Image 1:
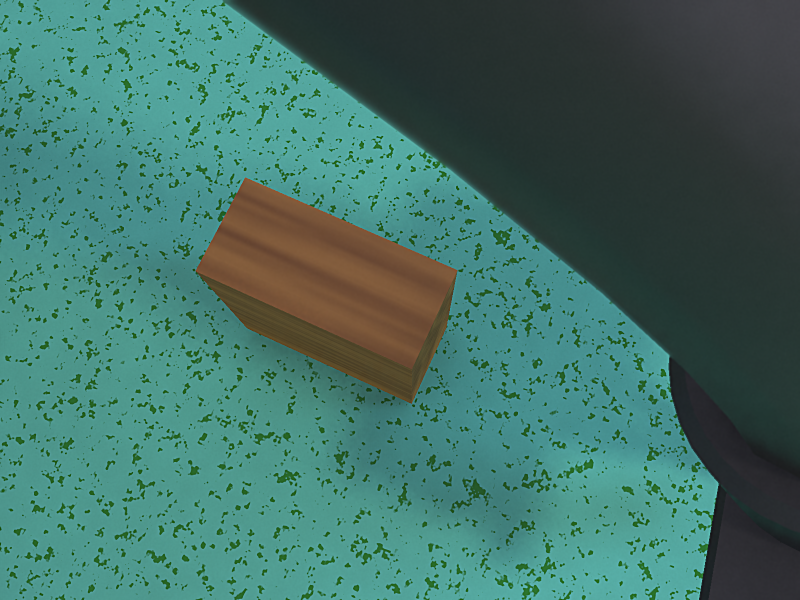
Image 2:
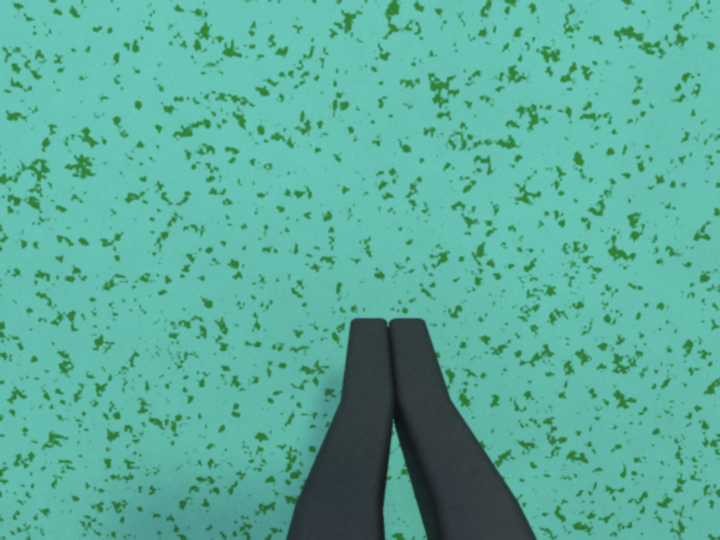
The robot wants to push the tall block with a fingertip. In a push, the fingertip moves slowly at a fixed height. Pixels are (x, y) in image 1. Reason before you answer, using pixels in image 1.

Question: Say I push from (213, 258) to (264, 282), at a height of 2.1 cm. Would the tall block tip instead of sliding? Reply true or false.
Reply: Center of mass: (337, 303)
The push is 2.1 cm up, and the edge of the base is 3.3 cm past the center of mass.
Tipping takes table friction over about 1.6, and most tables have less.
Answer: false
